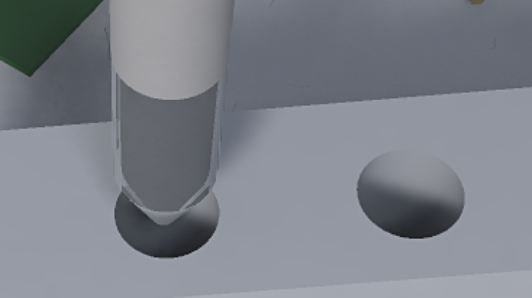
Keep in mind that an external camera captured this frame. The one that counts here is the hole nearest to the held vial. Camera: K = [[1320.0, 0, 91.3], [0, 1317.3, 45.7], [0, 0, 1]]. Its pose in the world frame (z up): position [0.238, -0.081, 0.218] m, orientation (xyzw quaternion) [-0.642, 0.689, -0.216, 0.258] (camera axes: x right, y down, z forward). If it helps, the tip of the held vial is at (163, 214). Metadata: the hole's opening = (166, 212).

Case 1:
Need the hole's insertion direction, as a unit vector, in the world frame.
[0.00, 0.00, -1.00]
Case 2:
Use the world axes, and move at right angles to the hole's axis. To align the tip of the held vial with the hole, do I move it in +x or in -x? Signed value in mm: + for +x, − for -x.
1.1
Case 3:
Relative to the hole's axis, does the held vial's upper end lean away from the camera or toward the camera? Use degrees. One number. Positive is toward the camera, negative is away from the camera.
1.7
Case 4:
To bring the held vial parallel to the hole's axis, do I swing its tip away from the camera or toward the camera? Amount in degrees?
Toward, 1.7 degrees
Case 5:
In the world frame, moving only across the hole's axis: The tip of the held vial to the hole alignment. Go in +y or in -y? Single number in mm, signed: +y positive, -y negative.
-0.6
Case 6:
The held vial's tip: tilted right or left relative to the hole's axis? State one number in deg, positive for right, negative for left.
-3.2
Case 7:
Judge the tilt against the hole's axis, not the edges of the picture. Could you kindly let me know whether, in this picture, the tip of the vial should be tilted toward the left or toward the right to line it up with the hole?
The tip should be tilted toward the right.
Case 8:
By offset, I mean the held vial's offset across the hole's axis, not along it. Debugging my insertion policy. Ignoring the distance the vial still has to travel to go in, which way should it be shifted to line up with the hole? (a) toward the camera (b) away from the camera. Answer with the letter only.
b
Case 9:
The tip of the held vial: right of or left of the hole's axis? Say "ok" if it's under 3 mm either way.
ok
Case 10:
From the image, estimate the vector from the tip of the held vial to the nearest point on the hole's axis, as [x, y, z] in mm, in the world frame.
[1.1, -0.6, 0.0]
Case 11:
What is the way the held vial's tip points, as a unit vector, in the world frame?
[0.03, 0.06, -1.00]
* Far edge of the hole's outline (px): (163, 168)
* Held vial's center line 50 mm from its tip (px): (171, 23)
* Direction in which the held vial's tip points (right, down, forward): [0.02, 0.61, 0.79]
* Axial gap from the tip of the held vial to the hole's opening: 1.2 mm
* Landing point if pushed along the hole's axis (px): (163, 218)
